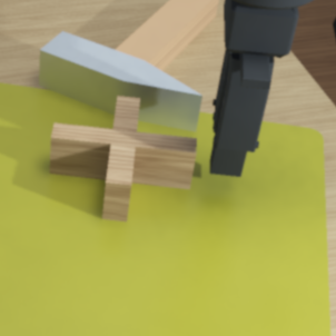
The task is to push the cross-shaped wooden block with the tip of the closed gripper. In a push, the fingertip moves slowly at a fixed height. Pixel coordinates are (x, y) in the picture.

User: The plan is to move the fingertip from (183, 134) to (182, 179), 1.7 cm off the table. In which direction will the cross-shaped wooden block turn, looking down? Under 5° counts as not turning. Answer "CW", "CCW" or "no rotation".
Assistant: CW
